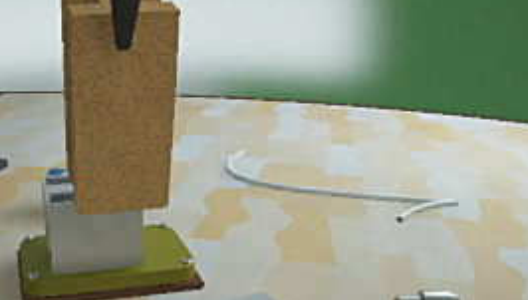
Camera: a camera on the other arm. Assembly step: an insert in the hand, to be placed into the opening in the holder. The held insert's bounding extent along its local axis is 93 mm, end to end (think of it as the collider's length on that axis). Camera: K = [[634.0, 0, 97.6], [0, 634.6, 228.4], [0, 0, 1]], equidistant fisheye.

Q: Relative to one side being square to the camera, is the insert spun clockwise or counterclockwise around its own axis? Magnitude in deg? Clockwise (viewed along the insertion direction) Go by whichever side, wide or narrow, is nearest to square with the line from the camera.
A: Counterclockwise, 11°
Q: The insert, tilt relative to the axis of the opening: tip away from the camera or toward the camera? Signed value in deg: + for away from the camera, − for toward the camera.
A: 16
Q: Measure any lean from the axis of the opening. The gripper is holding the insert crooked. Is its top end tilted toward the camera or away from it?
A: toward
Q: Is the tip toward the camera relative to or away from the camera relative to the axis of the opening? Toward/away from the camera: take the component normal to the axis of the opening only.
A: Toward
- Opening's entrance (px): (88, 185)
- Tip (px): (115, 186)
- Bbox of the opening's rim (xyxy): [46, 171, 135, 201]
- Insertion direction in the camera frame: [0.04, 0.93, 0.37]
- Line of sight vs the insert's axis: 56°
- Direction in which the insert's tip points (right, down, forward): [0.01, 0.79, 0.61]
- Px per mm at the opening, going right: 1.9
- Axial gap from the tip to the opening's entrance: 7.3 mm
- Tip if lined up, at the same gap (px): (88, 172)
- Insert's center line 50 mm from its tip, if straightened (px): (111, 82)
